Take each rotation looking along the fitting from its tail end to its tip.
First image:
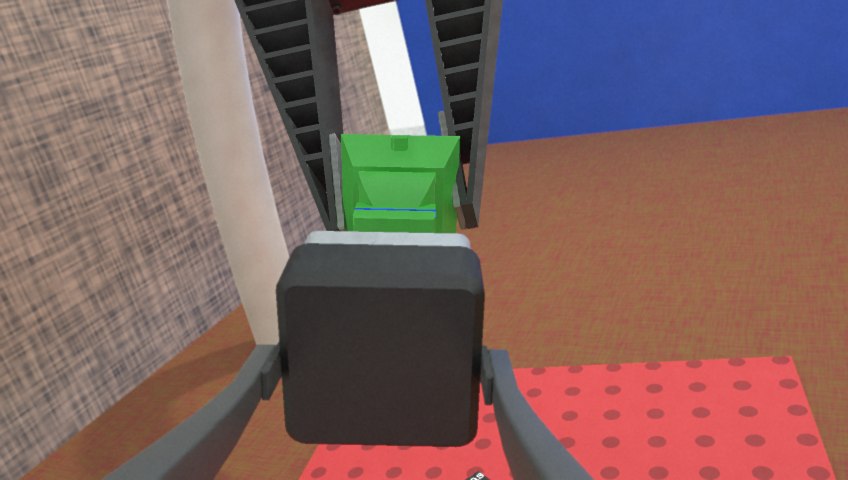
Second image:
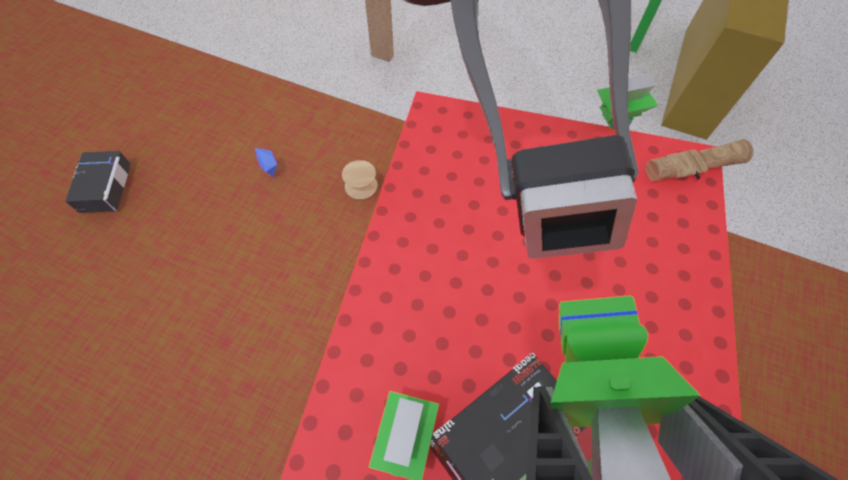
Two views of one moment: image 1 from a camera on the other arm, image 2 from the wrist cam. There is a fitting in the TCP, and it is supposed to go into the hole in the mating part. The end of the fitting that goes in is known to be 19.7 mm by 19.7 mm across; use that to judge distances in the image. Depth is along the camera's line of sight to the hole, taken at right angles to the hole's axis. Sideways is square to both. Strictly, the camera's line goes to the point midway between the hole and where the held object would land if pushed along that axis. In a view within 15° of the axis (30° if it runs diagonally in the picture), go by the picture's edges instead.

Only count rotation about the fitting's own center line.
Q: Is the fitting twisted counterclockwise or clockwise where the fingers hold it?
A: counterclockwise
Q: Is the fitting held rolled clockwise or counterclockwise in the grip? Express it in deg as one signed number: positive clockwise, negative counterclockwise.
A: -12.9
